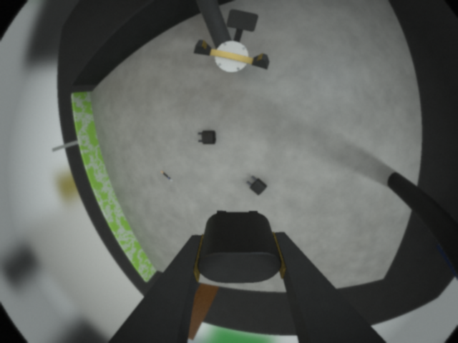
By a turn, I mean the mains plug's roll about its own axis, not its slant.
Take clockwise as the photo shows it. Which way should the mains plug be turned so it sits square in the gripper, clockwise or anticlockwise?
Anticlockwise
